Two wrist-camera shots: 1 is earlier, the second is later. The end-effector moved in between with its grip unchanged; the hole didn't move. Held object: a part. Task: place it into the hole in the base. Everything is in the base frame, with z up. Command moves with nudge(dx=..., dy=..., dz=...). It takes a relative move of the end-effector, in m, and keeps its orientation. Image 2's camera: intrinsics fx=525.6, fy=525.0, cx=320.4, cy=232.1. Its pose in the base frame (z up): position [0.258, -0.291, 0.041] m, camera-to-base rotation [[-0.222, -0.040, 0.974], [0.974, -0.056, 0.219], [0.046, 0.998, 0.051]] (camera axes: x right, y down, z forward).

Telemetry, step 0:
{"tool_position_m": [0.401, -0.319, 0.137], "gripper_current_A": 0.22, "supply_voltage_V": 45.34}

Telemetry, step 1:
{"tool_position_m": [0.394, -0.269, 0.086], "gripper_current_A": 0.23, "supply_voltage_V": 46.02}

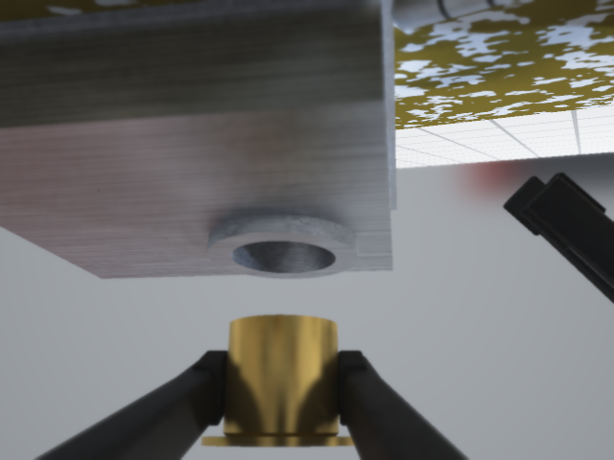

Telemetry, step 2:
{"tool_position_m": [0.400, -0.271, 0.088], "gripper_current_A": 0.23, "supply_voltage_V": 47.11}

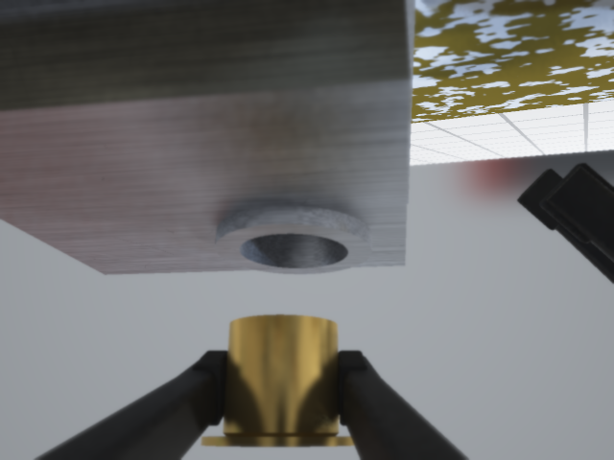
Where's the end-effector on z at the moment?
0.088
